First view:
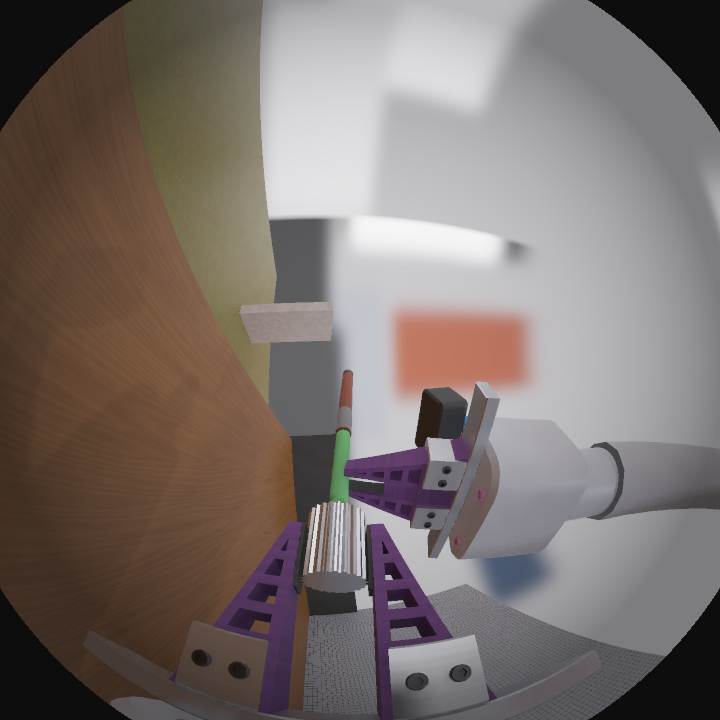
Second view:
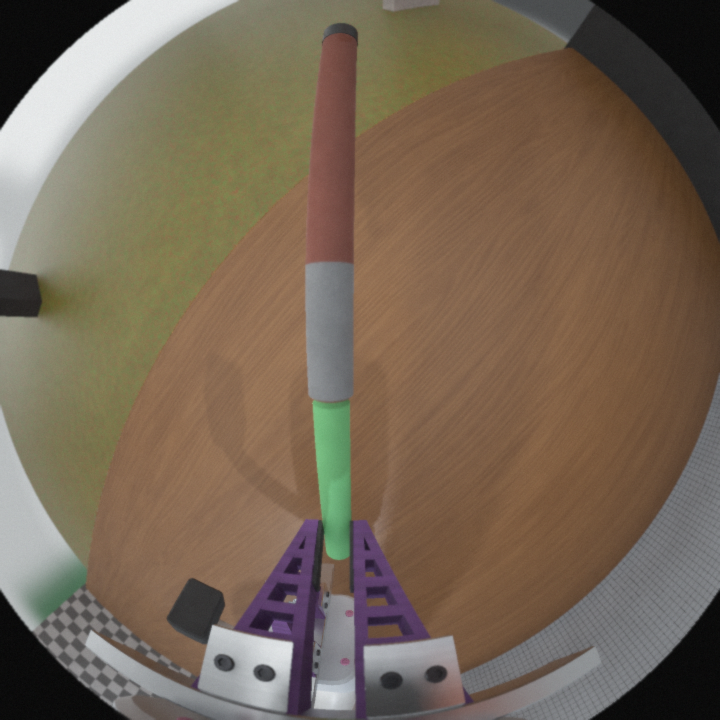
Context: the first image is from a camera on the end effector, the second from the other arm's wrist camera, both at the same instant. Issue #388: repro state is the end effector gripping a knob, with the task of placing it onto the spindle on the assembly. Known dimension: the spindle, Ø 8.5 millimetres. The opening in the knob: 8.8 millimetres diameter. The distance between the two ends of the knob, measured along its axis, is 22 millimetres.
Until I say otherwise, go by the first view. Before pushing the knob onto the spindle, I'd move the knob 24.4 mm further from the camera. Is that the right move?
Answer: Not yet. Tilt the knob's tail end 4° nearer to the camera, pivoting on its leading end. Then make that move, and guide it straight on.

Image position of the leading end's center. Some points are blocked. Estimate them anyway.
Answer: [337, 517]

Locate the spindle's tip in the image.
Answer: [338, 501]

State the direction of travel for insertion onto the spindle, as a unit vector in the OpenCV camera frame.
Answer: [-0.02, -0.29, 0.96]

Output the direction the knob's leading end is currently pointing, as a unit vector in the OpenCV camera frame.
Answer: [-0.02, -0.36, 0.93]

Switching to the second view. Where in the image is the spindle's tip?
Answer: [339, 552]

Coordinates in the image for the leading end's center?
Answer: [282, 587]

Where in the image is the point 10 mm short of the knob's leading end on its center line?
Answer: [288, 597]

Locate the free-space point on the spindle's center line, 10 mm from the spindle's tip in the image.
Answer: [340, 567]

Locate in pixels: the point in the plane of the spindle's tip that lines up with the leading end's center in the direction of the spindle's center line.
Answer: [267, 547]

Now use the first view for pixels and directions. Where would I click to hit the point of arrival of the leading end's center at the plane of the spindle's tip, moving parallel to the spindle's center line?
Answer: [341, 459]

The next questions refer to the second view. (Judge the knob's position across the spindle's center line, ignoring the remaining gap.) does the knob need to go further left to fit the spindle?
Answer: no

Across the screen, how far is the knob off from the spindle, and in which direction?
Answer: 23.5 mm to the left
